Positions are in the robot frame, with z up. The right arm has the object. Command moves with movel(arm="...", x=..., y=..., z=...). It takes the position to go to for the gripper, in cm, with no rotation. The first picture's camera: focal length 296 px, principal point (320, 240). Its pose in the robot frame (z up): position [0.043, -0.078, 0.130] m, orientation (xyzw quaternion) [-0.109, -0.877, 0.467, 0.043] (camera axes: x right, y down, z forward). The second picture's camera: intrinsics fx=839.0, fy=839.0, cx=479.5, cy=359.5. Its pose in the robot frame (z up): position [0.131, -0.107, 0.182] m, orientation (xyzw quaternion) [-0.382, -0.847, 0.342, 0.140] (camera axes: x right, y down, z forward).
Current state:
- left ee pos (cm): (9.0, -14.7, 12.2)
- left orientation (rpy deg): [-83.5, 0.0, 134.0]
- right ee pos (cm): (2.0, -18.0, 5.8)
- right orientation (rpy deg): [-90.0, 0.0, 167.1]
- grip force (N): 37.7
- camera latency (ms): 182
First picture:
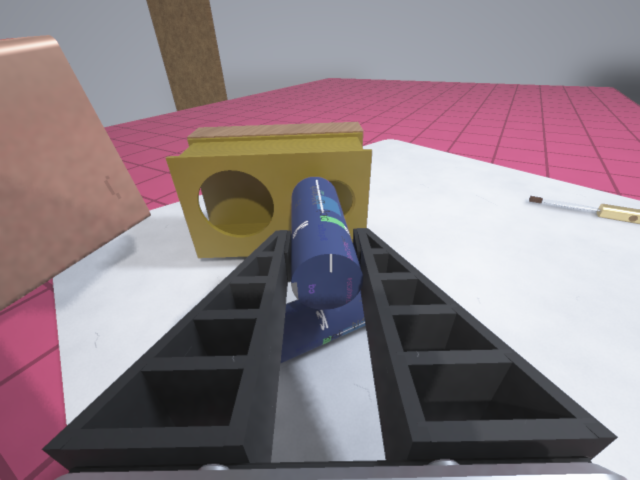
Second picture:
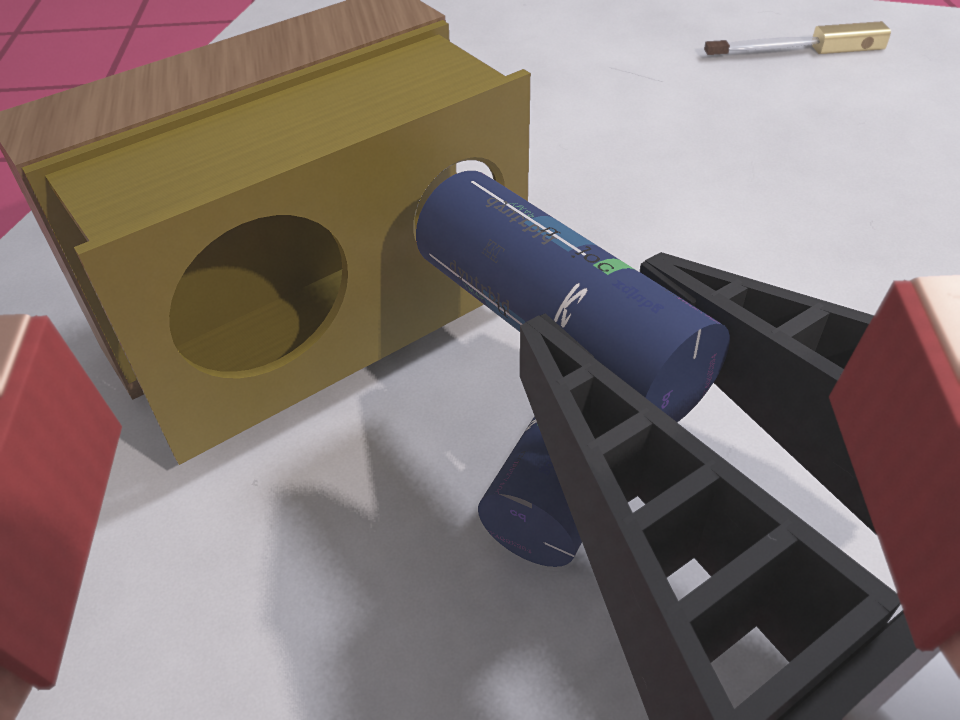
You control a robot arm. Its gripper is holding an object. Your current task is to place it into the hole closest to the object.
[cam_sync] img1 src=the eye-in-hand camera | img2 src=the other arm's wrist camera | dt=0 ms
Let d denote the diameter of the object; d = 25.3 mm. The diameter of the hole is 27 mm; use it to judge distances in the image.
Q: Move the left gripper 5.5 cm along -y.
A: movel(arm="left", x=9.0, y=-20.2, z=12.2)

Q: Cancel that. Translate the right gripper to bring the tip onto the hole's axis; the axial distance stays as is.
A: movel(arm="right", x=1.0, y=-17.8, z=4.8)
